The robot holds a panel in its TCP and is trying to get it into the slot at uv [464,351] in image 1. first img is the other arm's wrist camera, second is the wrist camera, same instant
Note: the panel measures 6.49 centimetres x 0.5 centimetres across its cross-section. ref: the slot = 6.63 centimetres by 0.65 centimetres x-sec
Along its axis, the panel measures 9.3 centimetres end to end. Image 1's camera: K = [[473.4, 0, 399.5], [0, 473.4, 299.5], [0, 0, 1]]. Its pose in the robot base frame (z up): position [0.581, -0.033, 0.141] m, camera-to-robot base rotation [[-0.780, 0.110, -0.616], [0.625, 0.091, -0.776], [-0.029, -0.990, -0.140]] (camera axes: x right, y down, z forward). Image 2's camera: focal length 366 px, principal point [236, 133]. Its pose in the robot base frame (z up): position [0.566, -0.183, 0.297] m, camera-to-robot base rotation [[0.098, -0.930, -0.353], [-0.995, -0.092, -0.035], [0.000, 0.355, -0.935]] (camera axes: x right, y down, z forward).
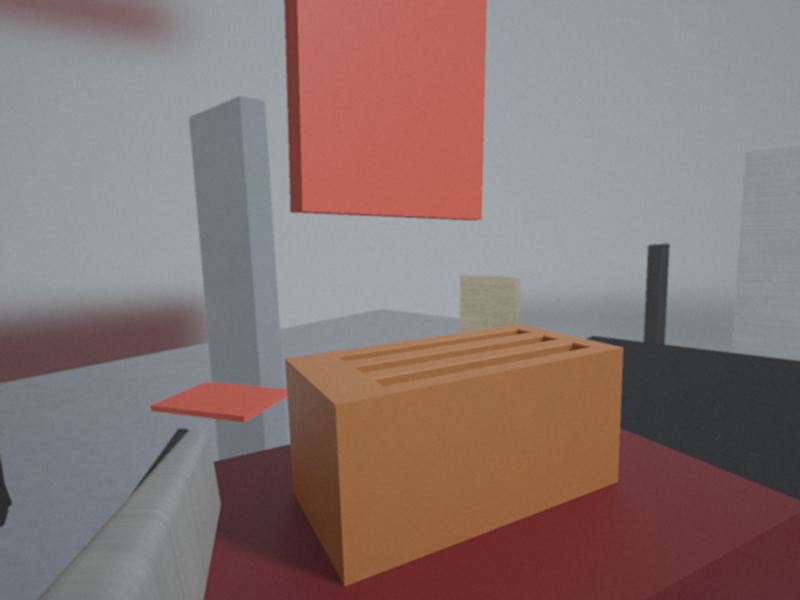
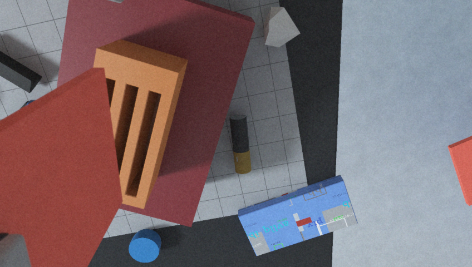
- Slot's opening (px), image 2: [120, 140]
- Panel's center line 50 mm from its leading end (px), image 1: [402, 16]
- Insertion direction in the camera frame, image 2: [0.00, -0.35, 0.93]
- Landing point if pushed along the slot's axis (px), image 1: [405, 358]
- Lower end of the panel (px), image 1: [401, 217]
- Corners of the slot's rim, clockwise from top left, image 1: [354, 366], [542, 335], [557, 338], [363, 372]
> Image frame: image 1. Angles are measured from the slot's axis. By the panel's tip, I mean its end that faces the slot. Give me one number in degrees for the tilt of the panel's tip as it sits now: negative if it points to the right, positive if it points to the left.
+2°
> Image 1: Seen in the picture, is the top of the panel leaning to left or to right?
right
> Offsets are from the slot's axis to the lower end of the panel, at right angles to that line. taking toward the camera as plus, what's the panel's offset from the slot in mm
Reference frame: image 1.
+7 mm
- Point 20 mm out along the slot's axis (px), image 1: [464, 282]
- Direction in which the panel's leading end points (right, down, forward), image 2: [0.01, -0.38, 0.92]
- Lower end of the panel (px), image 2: [108, 139]
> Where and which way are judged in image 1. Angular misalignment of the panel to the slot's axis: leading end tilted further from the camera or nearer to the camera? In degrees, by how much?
Nearer, 1°
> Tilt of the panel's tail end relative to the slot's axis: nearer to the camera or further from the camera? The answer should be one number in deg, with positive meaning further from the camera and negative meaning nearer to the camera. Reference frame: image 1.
+1
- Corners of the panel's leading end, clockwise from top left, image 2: [92, 67], [104, 67], [122, 201], [112, 201]
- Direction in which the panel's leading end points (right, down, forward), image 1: [0.00, 0.99, 0.13]
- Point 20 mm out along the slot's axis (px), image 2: [109, 155]
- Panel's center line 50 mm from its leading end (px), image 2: [56, 200]
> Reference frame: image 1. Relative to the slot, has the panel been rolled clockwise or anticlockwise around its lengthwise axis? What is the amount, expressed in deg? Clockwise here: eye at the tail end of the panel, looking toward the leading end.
Anticlockwise, 17°
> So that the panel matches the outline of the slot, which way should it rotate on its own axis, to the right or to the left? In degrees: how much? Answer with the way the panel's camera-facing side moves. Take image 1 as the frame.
Left, 17°
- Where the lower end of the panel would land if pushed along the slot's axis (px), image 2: [131, 113]
